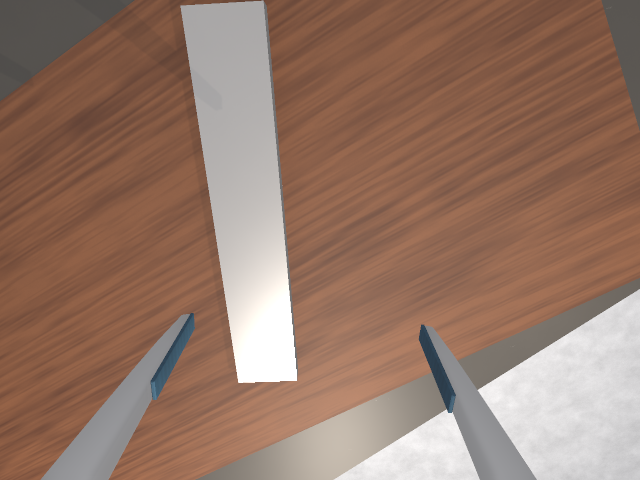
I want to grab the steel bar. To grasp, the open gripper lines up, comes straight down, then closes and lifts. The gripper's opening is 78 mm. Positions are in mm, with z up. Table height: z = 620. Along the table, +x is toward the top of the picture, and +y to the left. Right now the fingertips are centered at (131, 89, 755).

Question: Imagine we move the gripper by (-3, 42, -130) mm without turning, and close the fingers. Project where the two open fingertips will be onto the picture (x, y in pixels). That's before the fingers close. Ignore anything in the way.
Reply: (191, 217) and (309, 223)

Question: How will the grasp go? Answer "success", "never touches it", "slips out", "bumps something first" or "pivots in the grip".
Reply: success

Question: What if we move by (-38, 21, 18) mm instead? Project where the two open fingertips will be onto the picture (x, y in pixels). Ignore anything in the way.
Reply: (127, 448) and (359, 458)

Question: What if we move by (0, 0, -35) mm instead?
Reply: (219, 275) and (400, 285)

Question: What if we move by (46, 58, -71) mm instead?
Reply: (106, 155) and (271, 164)

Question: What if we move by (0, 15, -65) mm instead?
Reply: (202, 250) and (358, 258)

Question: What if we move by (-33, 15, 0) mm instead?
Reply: (165, 397) and (372, 406)

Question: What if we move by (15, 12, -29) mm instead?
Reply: (181, 248) and (375, 258)

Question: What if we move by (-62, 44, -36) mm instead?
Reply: (141, 390) and (301, 397)

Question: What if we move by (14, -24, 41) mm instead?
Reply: (238, 366) and (569, 381)
